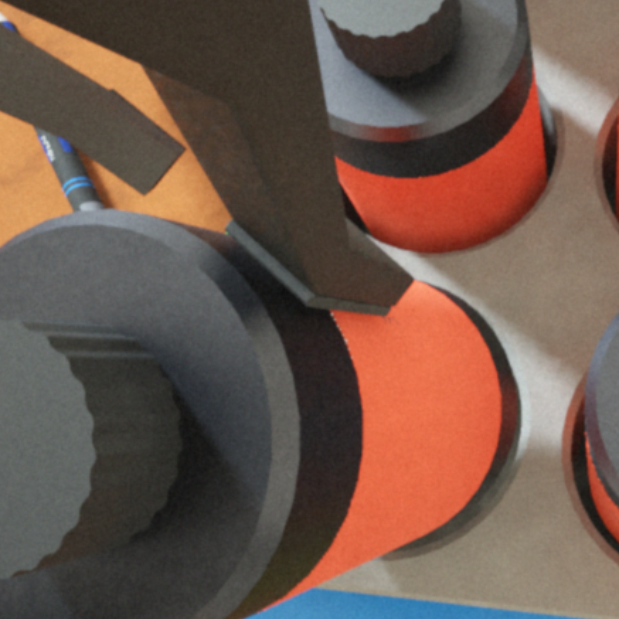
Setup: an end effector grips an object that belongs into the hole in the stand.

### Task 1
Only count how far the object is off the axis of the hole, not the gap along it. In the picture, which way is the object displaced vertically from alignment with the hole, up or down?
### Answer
Down
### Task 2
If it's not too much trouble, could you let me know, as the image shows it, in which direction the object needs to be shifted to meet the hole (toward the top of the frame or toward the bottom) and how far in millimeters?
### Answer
Toward the top of the frame, 2 mm
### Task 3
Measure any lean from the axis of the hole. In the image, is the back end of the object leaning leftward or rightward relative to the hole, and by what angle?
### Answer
Leftward, 11.7°
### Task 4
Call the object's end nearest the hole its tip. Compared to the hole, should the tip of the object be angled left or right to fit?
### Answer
Left.
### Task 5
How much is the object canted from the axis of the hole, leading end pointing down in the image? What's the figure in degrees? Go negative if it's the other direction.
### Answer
-15.5
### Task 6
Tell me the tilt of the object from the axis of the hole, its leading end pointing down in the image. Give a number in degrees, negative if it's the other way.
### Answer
-15.5
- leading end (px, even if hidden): [399, 405]
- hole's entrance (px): [390, 416]
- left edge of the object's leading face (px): [295, 405]
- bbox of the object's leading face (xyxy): [295, 290, 510, 521]
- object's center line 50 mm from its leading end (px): [253, 420]
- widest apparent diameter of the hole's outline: 268 px
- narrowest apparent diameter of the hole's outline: 249 px
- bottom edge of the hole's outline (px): [381, 551]
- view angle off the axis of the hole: 18.5 degrees
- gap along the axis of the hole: 17 mm
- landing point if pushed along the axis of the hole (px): [416, 423]
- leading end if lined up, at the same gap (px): [370, 398]
